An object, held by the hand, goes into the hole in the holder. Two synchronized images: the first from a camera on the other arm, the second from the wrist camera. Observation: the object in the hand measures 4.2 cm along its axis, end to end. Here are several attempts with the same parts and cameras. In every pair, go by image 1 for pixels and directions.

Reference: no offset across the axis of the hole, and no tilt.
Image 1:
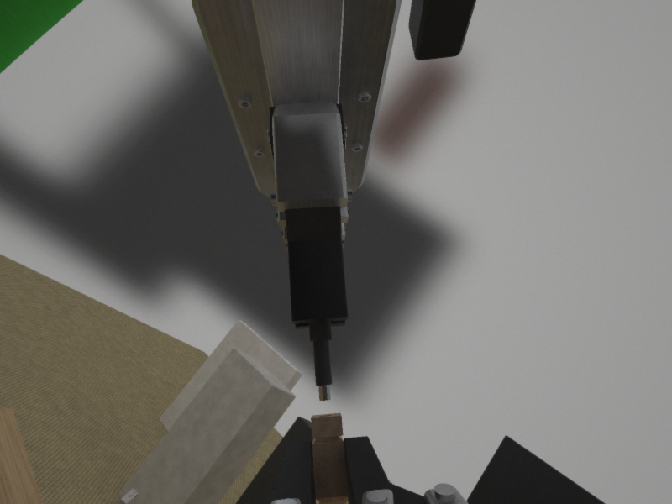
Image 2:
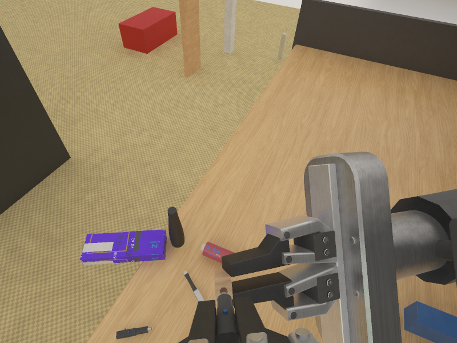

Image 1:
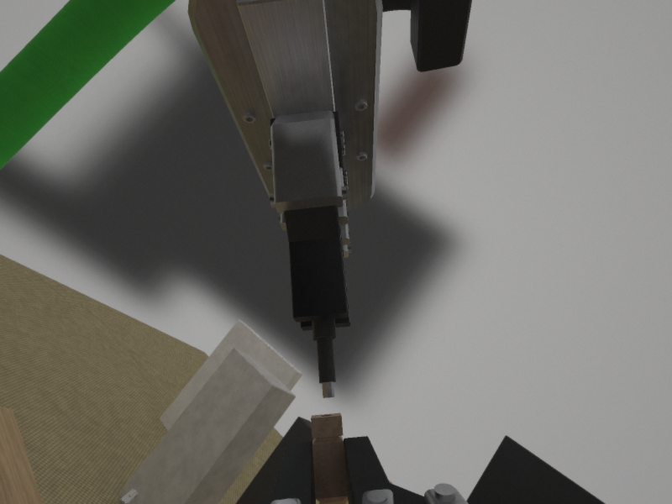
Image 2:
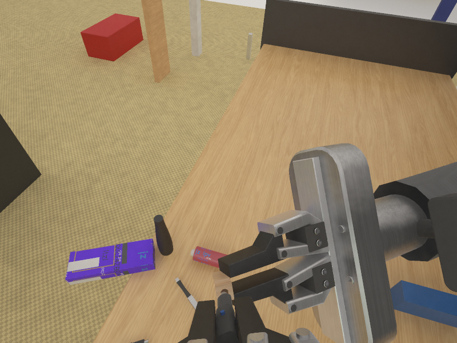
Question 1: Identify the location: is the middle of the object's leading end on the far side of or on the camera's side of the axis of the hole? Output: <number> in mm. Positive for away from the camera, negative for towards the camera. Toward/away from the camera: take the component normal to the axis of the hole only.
1

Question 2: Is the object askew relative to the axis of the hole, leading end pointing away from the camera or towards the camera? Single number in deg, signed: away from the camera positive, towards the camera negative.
-4

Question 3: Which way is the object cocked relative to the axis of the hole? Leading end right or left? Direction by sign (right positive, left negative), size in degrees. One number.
0
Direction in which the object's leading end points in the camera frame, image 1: [0.08, 0.93, -0.36]

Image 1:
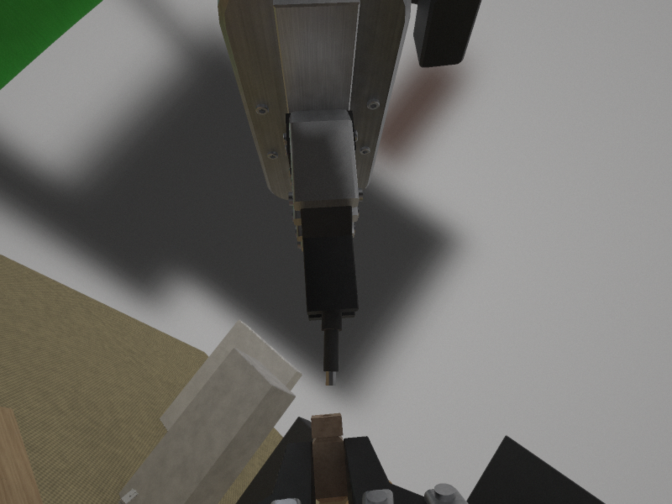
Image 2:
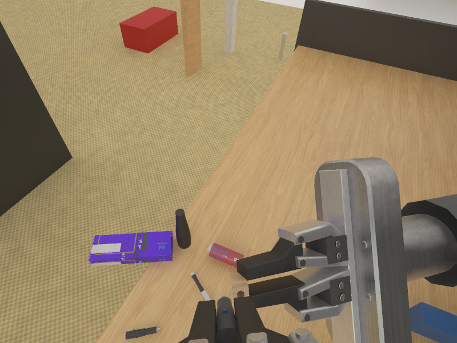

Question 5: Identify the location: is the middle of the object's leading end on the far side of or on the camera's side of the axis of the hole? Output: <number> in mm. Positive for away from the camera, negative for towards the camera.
10

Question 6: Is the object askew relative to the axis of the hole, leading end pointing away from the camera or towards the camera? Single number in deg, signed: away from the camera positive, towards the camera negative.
0

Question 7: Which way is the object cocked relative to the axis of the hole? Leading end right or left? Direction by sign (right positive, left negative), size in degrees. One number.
-5
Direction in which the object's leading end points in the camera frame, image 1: [-0.01, 0.96, -0.29]

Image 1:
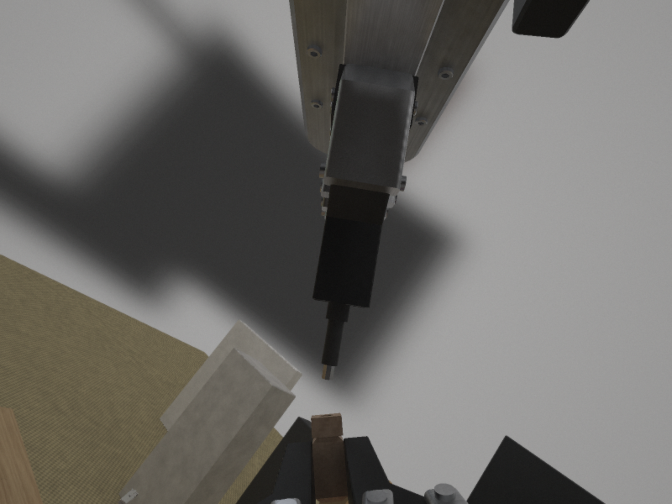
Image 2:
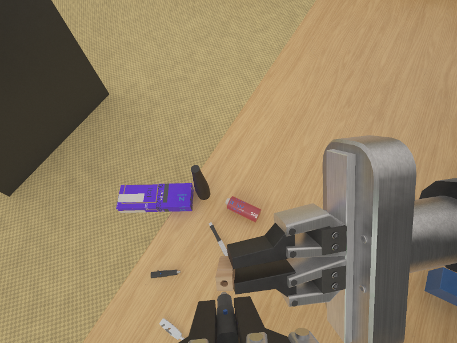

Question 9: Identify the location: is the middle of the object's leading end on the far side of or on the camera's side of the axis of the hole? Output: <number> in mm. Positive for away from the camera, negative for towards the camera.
-1

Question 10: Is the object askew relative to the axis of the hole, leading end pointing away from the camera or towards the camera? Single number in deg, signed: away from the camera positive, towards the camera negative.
9

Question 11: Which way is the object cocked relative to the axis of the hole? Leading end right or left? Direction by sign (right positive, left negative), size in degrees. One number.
-14
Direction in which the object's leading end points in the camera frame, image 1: [-0.16, 0.98, -0.14]
